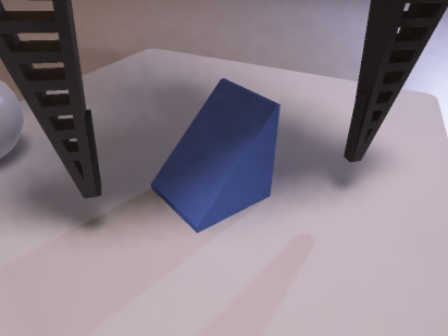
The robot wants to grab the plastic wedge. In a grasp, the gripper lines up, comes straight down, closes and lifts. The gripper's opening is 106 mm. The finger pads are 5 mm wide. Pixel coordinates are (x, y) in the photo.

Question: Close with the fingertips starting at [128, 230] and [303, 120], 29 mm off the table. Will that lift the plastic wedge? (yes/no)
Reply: no
